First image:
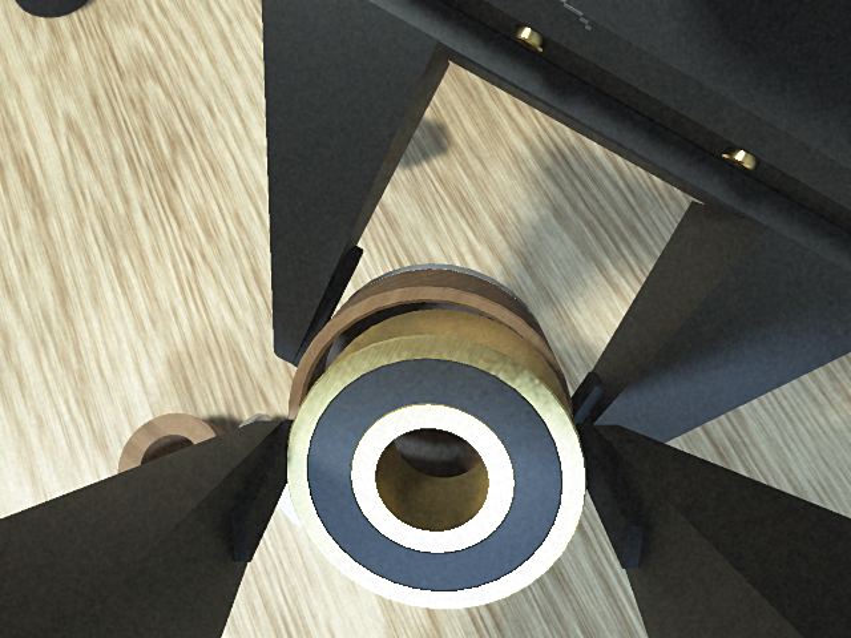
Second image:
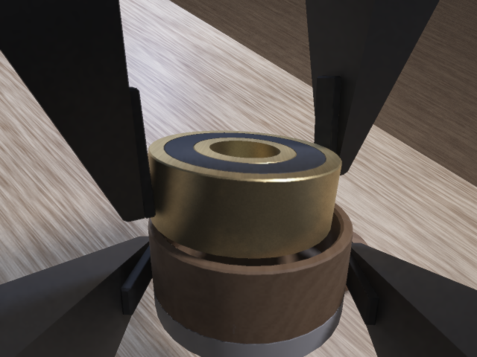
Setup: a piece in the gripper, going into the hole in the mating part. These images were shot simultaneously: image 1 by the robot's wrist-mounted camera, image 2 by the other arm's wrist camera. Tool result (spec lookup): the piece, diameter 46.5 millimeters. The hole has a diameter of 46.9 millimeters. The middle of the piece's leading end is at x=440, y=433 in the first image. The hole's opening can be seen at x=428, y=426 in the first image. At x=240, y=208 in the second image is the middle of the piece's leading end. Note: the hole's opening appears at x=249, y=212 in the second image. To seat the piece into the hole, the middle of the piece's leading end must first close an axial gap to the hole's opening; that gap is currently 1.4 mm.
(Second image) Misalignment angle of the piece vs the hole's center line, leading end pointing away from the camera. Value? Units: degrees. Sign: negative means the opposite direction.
0
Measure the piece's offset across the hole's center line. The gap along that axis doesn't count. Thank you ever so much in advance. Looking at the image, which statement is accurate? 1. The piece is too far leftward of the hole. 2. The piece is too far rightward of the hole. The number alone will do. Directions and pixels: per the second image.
1
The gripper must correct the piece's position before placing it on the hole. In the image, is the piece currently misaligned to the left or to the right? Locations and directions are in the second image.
To the left
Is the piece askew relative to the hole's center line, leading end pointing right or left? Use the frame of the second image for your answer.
Left
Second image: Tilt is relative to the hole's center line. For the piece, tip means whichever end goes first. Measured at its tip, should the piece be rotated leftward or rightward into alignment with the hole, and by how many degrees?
Rightward, 3°
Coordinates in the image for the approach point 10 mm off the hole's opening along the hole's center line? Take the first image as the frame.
x=424, y=453
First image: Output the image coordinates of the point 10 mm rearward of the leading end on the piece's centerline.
x=435, y=460
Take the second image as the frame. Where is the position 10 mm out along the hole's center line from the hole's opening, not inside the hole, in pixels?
x=250, y=177
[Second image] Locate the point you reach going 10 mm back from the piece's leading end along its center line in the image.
x=243, y=172
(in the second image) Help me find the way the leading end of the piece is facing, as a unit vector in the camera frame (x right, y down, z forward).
[-0.06, 0.95, 0.31]
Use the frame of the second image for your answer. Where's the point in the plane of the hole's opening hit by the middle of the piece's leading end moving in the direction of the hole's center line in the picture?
x=240, y=213
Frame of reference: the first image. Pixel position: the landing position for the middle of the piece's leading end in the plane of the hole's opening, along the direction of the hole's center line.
x=441, y=430
